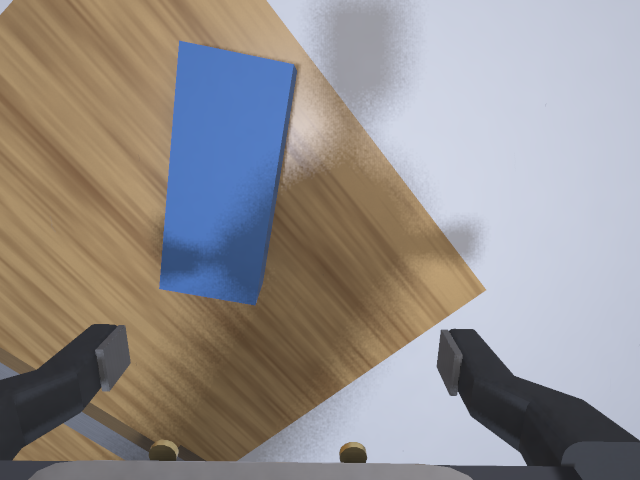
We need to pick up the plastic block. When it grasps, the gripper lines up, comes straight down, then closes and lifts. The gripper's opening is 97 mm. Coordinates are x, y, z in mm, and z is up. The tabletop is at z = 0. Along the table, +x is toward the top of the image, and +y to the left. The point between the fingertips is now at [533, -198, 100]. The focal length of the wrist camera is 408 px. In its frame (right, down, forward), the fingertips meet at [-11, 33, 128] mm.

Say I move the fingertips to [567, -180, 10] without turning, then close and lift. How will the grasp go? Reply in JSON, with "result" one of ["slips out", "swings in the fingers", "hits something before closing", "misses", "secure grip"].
{"result": "secure grip"}

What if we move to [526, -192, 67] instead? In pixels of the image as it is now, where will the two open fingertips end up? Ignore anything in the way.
[152, 315] and [397, 318]

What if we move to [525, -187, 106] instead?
[89, 379] and [406, 383]

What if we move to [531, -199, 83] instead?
[154, 323] and [428, 327]

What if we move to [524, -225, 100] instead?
[218, 370] and [520, 373]

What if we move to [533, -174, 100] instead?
[51, 344] and [361, 348]

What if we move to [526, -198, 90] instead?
[145, 346] and [428, 349]

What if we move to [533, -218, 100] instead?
[191, 343] and [500, 347]
